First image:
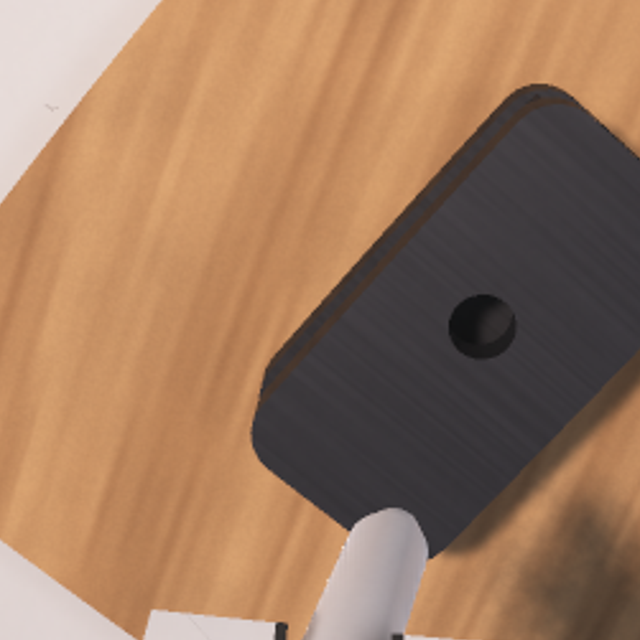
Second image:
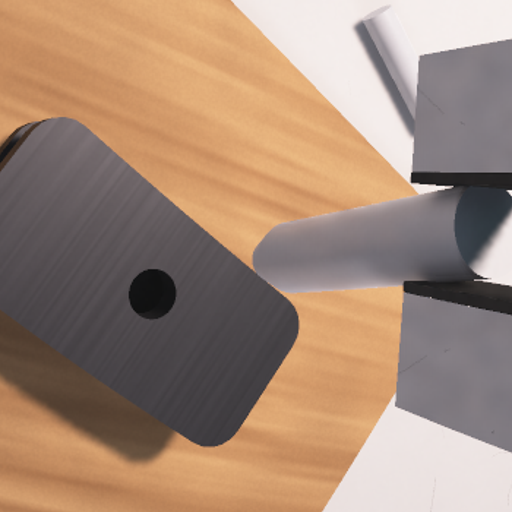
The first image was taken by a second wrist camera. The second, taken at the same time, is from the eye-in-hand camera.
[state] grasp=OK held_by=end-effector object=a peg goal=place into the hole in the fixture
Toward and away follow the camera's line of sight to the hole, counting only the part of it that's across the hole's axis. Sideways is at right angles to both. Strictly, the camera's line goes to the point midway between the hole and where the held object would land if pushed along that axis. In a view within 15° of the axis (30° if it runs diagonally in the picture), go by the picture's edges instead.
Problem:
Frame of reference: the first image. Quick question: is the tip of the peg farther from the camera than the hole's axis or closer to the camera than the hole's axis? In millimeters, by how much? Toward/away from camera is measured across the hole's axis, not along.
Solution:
4 mm farther
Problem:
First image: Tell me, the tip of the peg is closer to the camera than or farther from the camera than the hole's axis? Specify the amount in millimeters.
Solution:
4 mm farther
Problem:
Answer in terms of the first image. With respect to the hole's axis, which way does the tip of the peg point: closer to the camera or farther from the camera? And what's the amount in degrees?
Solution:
2.4° farther
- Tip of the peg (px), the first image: (394, 529)
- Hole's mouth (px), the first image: (482, 327)
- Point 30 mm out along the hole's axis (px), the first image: (497, 391)
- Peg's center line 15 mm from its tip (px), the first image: (373, 586)
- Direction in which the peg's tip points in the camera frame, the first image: [0.13, -0.35, 0.93]
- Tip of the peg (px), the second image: (270, 260)
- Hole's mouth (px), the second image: (152, 294)
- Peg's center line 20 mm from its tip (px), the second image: (354, 249)
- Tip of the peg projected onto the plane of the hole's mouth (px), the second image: (124, 227)
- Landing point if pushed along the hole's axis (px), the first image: (390, 360)
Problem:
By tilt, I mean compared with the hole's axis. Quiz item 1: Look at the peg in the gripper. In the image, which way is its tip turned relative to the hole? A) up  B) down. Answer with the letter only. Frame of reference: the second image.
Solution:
B
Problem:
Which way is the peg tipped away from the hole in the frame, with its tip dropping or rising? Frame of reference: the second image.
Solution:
dropping
